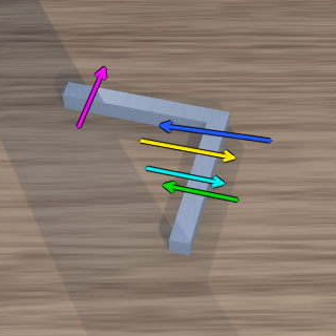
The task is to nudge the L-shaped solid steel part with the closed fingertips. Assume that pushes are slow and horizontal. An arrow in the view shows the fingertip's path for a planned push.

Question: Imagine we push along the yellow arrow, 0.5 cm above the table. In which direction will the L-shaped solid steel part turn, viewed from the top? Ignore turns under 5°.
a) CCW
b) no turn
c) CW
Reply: b
